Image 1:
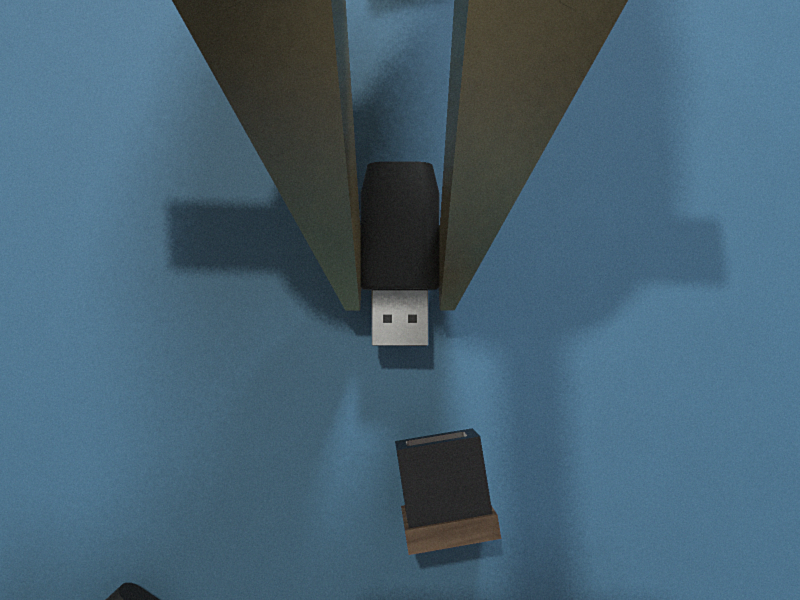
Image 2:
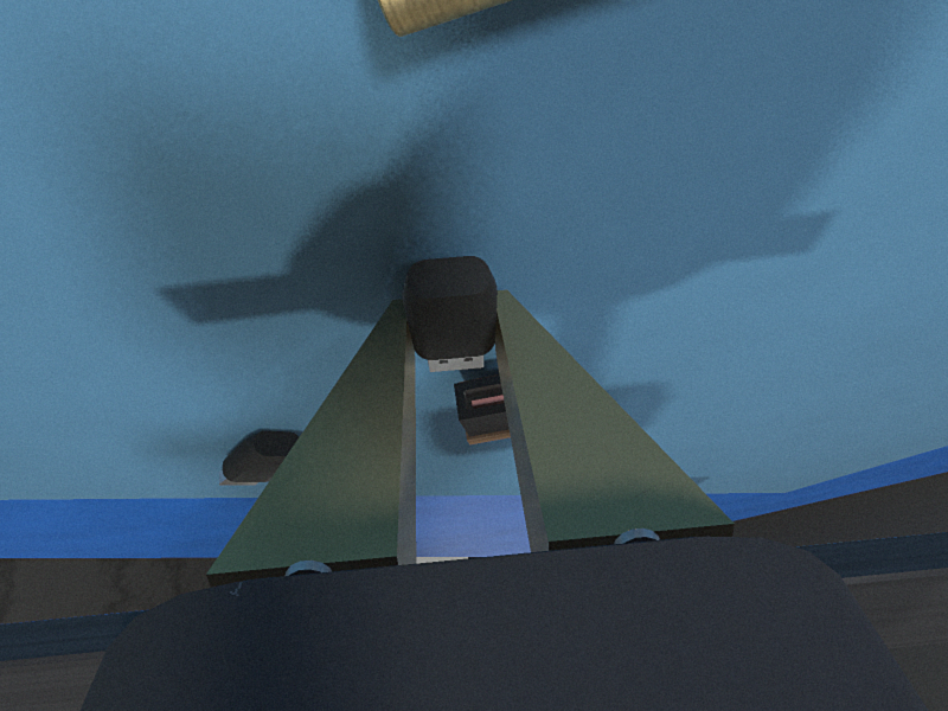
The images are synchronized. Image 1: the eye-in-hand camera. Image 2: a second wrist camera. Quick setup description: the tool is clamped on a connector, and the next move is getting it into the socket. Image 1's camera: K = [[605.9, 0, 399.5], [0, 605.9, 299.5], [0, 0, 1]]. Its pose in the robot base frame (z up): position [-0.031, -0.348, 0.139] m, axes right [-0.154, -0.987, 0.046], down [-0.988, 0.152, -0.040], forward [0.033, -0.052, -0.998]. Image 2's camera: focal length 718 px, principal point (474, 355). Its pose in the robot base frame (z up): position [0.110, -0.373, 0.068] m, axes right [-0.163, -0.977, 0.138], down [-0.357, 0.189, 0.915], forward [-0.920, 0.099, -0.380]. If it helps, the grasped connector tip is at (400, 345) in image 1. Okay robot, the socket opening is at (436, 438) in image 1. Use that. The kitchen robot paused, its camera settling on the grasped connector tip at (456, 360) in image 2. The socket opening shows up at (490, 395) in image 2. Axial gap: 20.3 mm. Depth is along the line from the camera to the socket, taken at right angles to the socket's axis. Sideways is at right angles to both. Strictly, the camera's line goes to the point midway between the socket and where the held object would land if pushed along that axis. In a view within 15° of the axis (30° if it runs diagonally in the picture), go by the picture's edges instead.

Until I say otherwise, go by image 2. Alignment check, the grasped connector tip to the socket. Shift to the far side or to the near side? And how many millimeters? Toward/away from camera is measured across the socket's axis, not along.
4 mm to the near side

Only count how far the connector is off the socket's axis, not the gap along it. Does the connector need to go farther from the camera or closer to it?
Closer to the camera, by 4 mm.

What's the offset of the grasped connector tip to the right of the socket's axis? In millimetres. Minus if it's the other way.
-4

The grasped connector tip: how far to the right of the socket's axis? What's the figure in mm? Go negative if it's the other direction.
-4

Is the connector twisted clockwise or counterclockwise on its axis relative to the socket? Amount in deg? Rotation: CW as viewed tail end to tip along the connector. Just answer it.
3 deg clockwise

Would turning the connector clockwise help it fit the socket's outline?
No.

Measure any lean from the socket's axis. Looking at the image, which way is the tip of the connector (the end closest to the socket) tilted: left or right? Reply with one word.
left

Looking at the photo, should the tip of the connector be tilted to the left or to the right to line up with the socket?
To the right.
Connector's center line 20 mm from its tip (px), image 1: (400, 252)
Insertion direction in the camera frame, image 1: [0.15, 0.99, -0.03]
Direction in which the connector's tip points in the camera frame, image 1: [0.00, 1.00, -0.03]
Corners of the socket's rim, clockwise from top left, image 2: (463, 390), (513, 381), (517, 400), (466, 410)
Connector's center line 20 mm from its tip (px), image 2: (452, 322)
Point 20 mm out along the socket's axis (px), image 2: (477, 367)
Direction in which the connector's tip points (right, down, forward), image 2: [0.01, 0.38, 0.93]
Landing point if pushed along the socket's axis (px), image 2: (471, 389)
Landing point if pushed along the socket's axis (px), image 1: (414, 439)

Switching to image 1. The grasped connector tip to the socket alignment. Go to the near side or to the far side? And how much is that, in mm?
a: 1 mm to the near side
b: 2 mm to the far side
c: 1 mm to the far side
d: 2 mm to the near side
d

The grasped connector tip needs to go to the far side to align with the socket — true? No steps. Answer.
No
